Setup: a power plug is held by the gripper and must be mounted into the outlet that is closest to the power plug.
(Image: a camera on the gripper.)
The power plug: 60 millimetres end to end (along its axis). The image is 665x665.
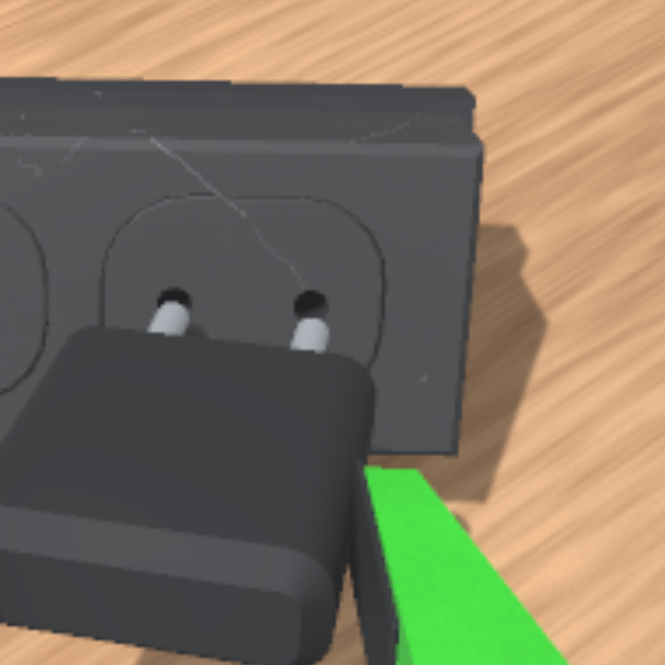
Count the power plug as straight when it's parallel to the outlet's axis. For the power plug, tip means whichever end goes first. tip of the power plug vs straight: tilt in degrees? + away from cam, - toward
-4°
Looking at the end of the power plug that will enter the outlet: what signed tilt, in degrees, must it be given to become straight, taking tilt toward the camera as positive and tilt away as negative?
-4°
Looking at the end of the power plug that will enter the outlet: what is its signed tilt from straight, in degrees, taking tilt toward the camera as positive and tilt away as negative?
4°
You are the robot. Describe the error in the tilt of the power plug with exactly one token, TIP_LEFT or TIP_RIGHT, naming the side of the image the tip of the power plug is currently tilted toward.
TIP_RIGHT
